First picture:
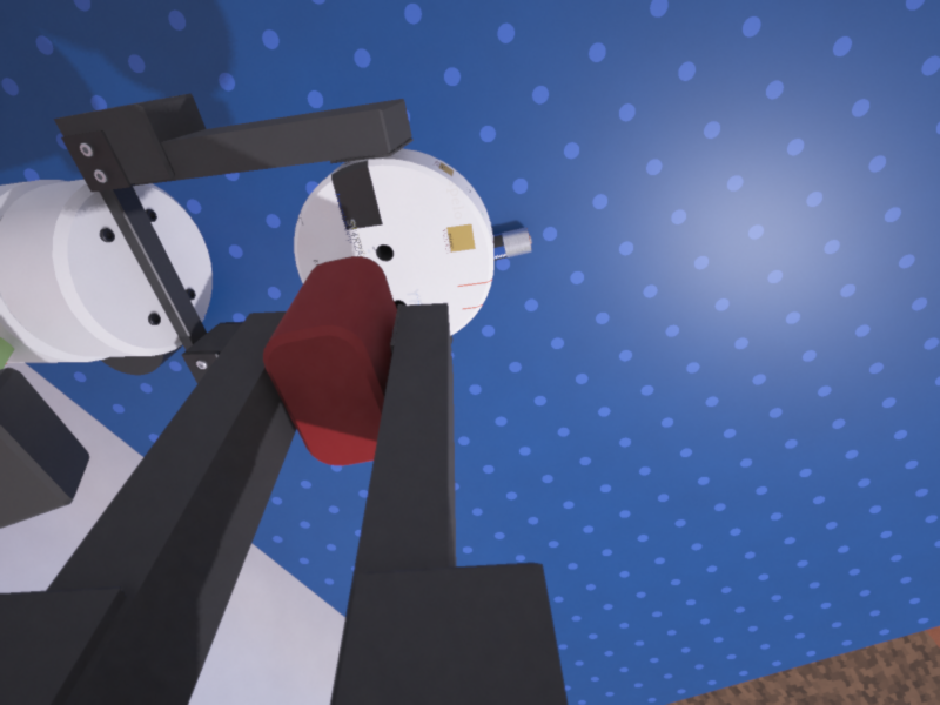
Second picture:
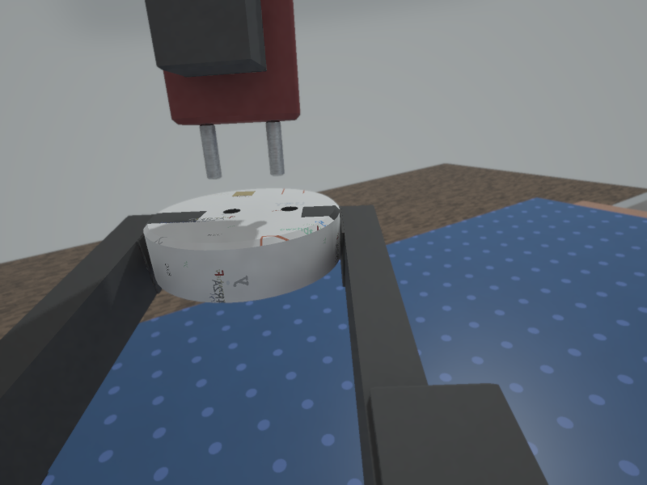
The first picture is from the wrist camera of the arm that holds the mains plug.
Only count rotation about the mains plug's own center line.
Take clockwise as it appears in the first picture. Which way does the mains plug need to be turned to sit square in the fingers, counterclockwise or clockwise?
Clockwise
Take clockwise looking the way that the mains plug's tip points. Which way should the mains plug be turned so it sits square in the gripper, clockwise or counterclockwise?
Clockwise
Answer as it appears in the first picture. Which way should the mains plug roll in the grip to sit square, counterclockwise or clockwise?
Clockwise
